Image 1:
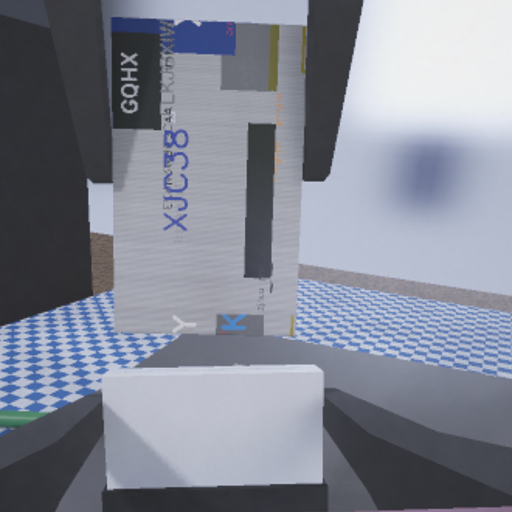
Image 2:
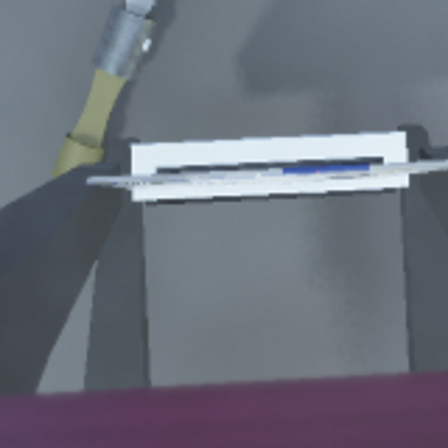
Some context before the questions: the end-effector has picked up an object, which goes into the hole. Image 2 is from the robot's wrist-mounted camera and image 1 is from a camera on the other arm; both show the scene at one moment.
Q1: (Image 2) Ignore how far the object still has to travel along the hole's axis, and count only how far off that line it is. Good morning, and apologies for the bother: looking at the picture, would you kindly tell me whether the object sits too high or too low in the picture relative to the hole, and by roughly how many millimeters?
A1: Too low, by 4 mm
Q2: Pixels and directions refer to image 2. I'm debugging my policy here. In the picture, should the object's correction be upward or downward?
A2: Upward
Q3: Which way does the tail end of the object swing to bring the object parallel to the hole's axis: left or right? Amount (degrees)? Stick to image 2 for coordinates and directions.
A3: 2 degrees left
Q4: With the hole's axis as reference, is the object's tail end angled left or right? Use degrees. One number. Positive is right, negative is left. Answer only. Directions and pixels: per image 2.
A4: 2
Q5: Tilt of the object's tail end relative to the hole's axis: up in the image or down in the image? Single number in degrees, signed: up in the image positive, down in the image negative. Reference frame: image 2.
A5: 0
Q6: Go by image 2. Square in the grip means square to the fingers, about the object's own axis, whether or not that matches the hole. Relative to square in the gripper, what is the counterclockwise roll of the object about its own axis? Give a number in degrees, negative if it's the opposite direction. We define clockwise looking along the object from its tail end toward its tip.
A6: 0
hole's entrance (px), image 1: (213, 369)
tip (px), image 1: (205, 334)
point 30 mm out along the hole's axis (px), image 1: (210, 271)
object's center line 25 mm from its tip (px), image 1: (207, 249)
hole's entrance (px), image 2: (270, 165)
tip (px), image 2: (262, 182)
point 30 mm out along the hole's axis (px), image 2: (270, 160)
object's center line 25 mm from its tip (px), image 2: (266, 179)
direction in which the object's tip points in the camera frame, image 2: [-0.08, 0.06, 1.00]
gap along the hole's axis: 11 mm
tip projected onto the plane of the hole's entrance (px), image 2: (262, 183)
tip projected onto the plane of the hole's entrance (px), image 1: (206, 371)
